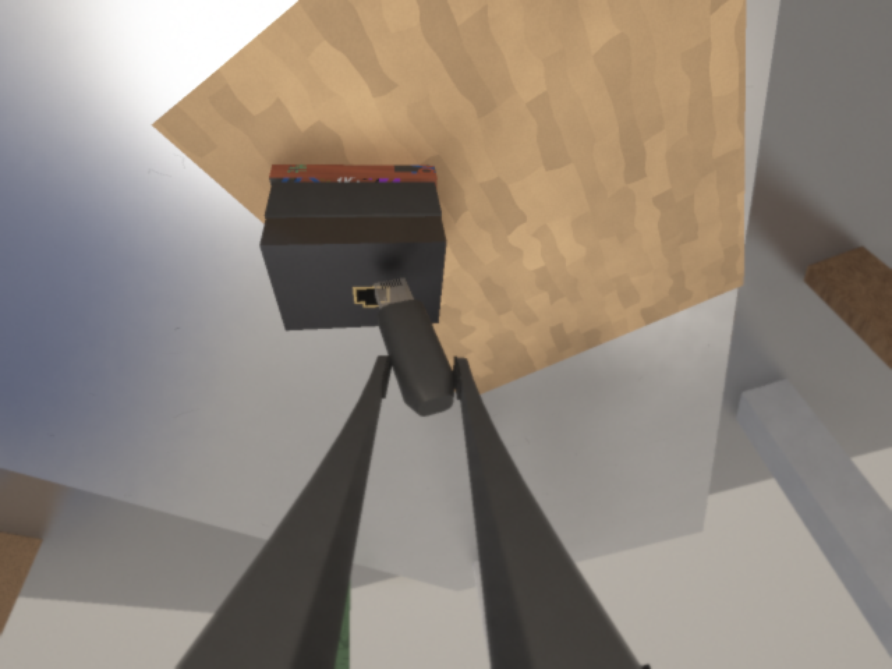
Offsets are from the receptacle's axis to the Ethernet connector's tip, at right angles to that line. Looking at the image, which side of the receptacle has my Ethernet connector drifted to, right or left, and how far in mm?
Right, 7.1 mm
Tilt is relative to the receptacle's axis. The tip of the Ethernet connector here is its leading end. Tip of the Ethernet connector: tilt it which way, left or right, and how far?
11.7° to the right
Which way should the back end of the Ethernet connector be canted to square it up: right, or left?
It should be canted left.
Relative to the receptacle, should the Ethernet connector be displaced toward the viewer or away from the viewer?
Away from the viewer
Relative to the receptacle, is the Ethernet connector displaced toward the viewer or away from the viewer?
Toward the viewer
